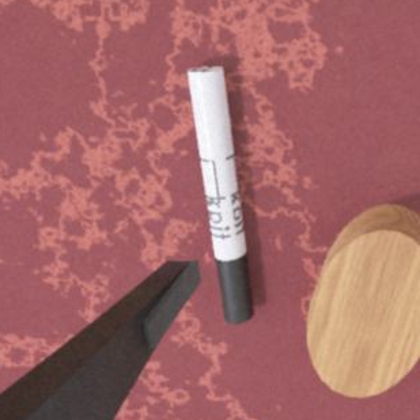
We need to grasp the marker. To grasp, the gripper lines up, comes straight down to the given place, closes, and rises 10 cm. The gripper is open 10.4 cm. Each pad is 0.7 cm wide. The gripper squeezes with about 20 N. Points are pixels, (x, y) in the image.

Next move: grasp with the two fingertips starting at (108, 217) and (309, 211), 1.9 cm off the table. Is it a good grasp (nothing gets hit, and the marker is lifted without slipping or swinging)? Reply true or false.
false
